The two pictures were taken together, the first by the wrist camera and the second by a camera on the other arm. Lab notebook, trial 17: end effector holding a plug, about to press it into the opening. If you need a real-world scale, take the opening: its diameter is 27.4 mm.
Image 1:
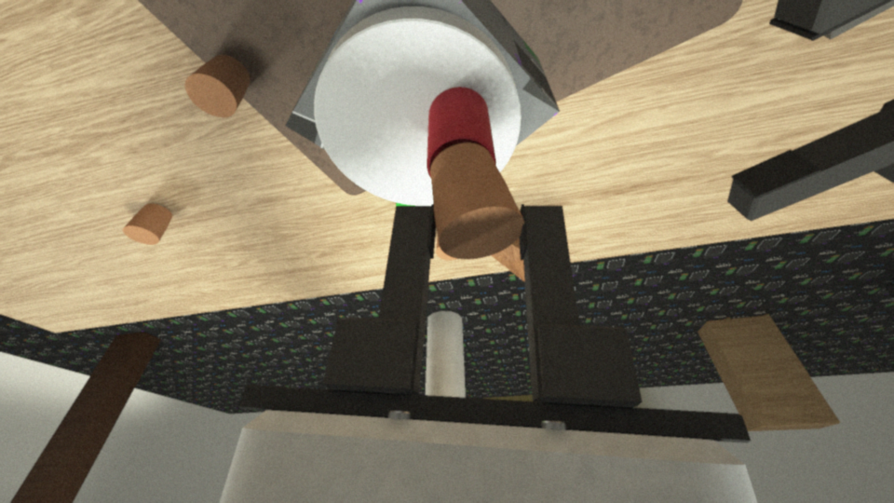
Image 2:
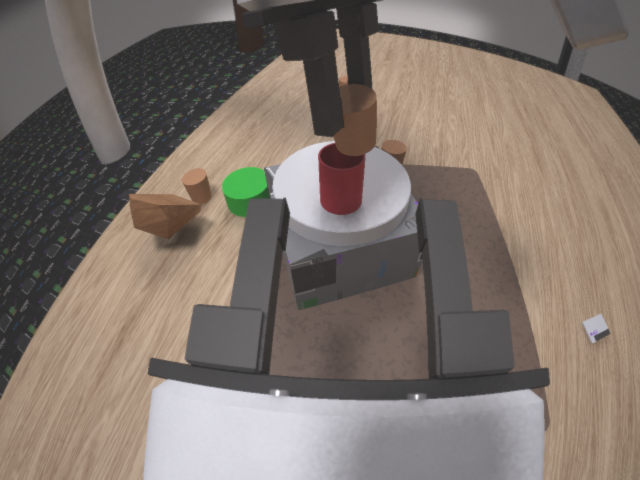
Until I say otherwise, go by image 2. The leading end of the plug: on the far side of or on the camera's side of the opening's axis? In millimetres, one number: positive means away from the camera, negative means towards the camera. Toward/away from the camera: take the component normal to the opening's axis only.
-3
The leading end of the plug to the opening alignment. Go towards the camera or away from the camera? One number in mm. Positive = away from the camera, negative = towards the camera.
3
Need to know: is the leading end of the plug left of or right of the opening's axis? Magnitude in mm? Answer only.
8 mm right
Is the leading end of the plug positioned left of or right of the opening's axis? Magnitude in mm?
8 mm right
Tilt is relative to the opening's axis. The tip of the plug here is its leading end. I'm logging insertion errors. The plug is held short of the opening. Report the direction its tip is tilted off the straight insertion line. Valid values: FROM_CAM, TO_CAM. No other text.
FROM_CAM
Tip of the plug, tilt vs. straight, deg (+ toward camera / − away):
-7°
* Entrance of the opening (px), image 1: (461,166)
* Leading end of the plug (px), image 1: (461,168)
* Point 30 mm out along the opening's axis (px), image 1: (464,218)
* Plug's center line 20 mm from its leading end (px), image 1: (473,208)
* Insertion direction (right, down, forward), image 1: [0.00, -0.79, 0.61]
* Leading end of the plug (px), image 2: (356,142)
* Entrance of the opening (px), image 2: (341,155)
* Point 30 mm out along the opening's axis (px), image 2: (342,113)
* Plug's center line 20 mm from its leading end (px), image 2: (352,115)
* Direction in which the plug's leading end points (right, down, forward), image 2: [0.18, 0.53, 0.83]
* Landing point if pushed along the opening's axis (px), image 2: (355,158)
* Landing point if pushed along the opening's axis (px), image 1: (460,148)
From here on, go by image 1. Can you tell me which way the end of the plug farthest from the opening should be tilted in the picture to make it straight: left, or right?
Left
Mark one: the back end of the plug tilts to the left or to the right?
right
